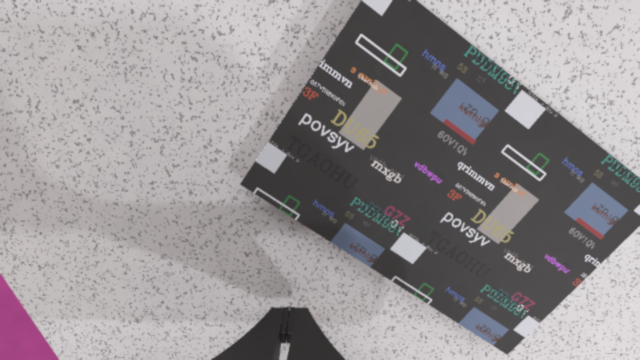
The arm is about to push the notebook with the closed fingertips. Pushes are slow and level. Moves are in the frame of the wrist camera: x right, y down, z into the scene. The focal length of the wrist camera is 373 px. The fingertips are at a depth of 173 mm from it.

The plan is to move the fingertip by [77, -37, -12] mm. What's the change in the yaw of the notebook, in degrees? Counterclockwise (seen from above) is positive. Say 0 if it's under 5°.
26
